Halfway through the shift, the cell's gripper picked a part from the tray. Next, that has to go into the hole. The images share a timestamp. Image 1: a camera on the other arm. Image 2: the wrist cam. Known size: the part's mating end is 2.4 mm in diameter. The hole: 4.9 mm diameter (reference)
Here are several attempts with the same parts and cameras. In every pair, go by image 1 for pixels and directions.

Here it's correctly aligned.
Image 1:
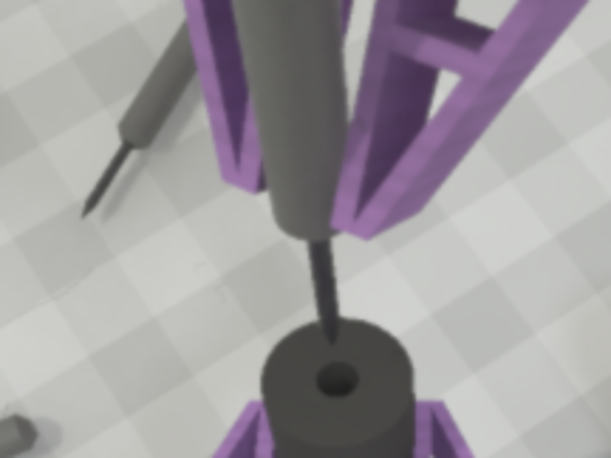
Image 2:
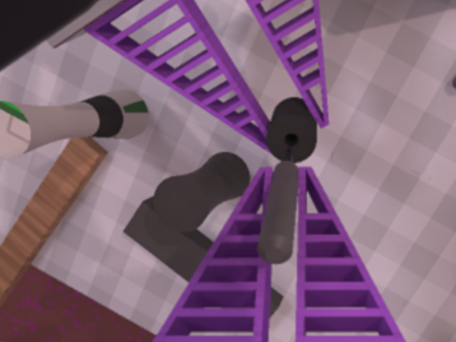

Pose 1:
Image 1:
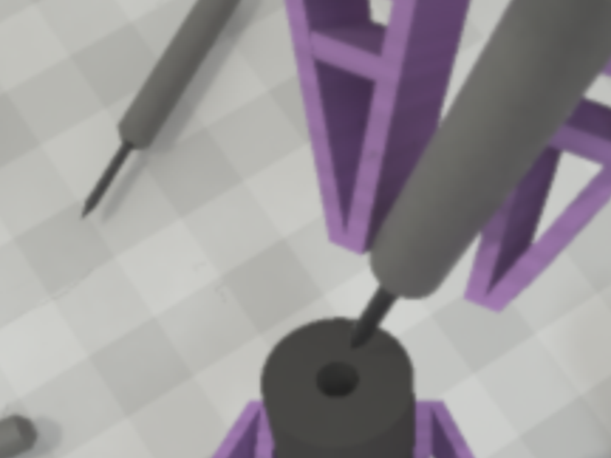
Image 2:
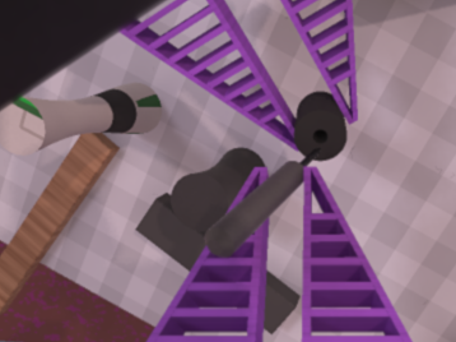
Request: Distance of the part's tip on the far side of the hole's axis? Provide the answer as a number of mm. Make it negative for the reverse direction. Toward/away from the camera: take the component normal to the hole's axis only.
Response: 3

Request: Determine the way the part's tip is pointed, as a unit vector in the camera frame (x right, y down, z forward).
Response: [-0.32, 0.28, 0.91]

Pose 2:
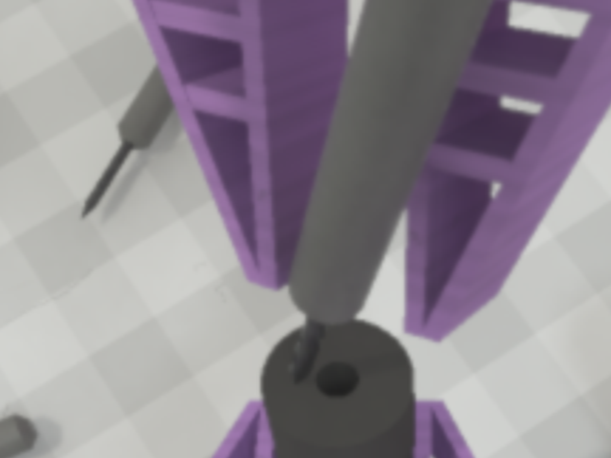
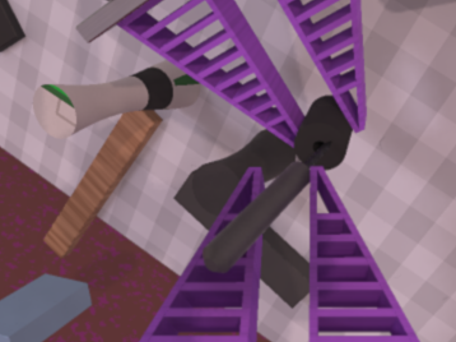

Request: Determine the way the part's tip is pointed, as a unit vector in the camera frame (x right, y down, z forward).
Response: [-0.26, 0.36, 0.90]

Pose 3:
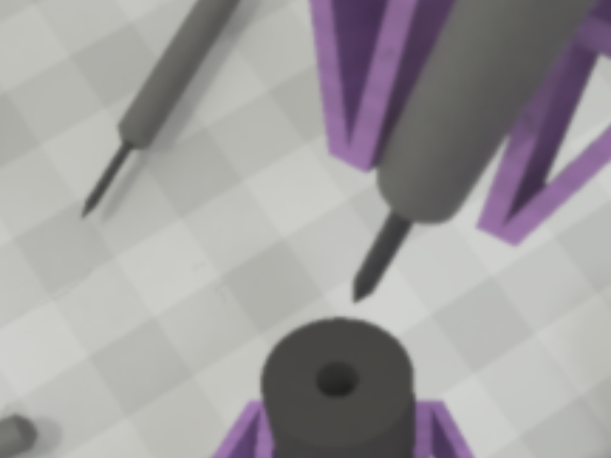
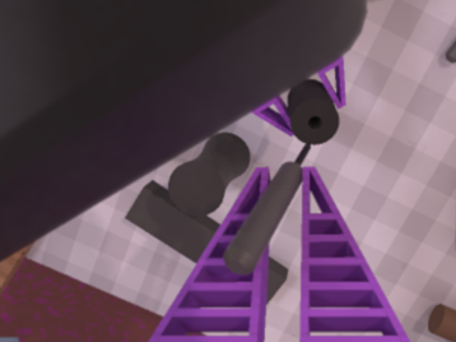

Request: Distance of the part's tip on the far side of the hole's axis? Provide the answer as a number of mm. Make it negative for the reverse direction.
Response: -2

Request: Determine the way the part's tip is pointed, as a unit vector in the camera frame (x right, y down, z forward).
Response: [-0.32, 0.32, 0.89]
